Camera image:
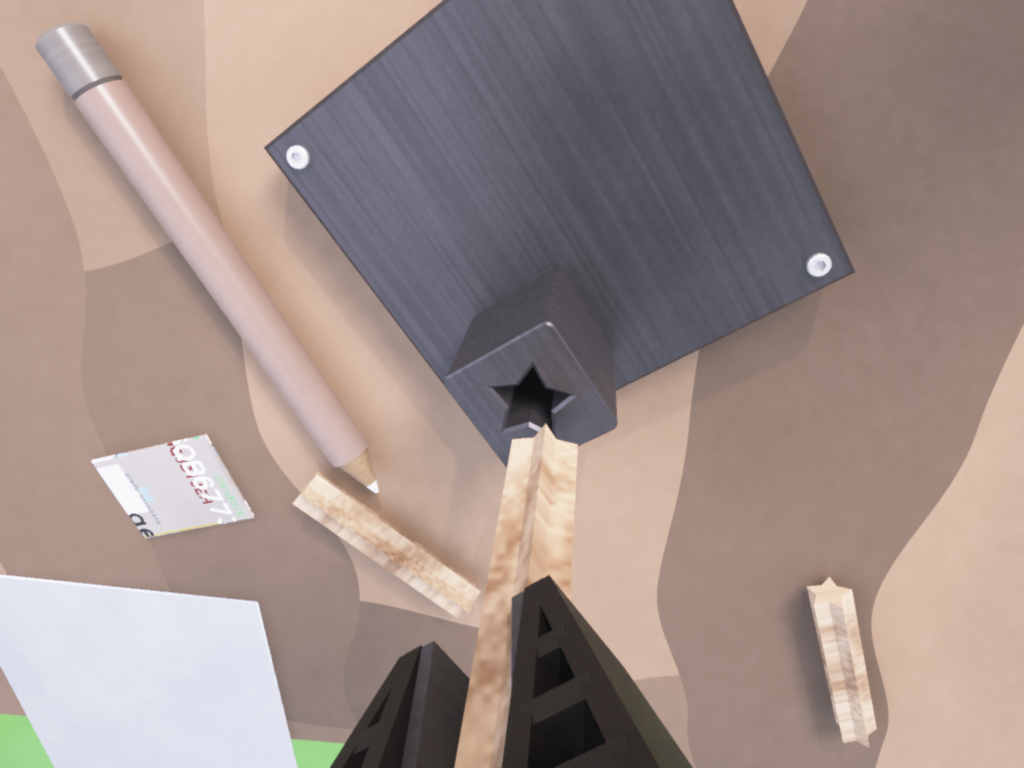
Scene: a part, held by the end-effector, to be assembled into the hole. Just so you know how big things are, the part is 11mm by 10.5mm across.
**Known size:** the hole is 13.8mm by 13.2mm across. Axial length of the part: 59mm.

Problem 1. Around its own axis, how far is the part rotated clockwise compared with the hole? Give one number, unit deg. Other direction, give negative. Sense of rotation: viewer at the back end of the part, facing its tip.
-1

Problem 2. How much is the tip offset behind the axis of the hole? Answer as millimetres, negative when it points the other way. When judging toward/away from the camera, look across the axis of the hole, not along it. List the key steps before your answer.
Tip at (544, 450), hole at (530, 404)
Gap along the axis ≈ 6.9 mm
Pushed straight in, it lands at (547, 428)
Its miss has a component of 21.5 px away from the viewer
Scale that way ≈ 4.83 px/mm
Offset = 21.5 / 4.83 = 4.5 mm
Answer: +4.5

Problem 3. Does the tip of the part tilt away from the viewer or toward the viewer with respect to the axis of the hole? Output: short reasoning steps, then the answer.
If it were straight, the part would be seen about 34° from end-on
It's seen about 41° from end-on
Its back end leans 41 - 34 = 7° away from the viewer, so its tip points toward the viewer
Answer: Toward

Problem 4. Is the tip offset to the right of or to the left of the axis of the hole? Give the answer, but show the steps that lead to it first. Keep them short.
Tip at (544, 450), hole at (530, 404)
Gap along the axis ≈ 6.9 mm
Pushed straight in, it lands at (547, 428)
Its miss has a component of 21.0 px to the right
Scale that way ≈ 5.63 px/mm
Offset = 21.0 / 5.63 = 3.7 mm
Answer: Right
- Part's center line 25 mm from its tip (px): (531, 568)
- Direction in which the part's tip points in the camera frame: [0.11, -0.57, 0.81]
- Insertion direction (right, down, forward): [0.12, -0.46, 0.88]
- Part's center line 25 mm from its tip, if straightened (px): (530, 551)
